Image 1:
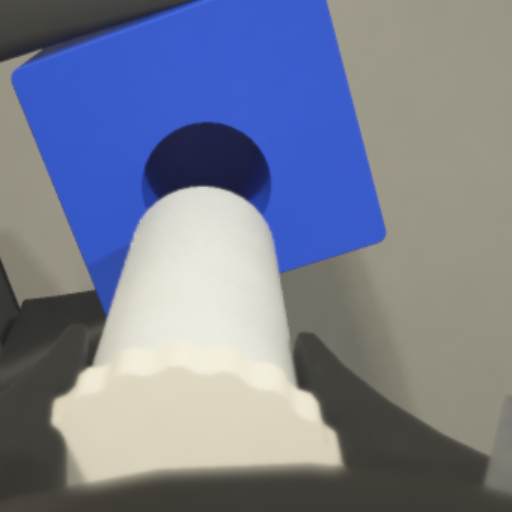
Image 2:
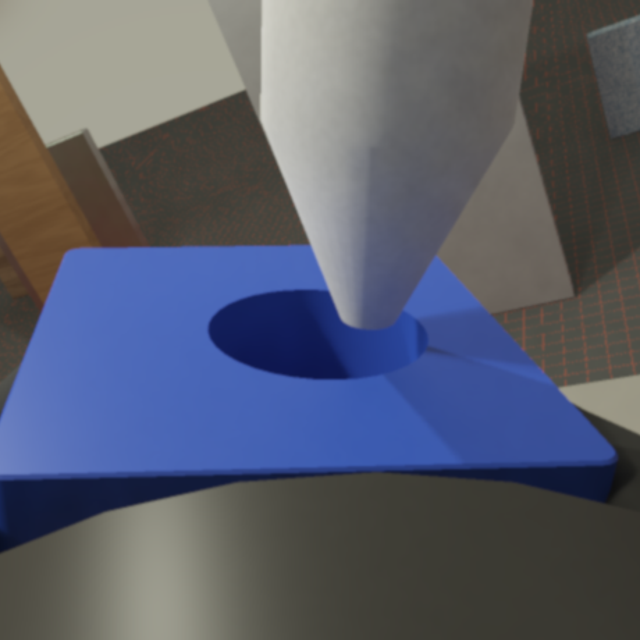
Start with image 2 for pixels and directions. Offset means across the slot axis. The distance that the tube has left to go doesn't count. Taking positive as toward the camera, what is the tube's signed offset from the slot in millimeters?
+1 mm
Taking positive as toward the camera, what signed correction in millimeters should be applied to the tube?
-1 mm
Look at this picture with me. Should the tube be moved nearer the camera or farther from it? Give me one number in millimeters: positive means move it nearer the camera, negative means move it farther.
-1 mm
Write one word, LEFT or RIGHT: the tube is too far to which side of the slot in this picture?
RIGHT
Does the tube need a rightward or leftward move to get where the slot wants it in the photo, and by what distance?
Leftward, 6 mm
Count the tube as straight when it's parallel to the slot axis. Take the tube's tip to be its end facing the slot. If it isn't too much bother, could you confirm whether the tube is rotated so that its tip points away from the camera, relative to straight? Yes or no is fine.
Yes
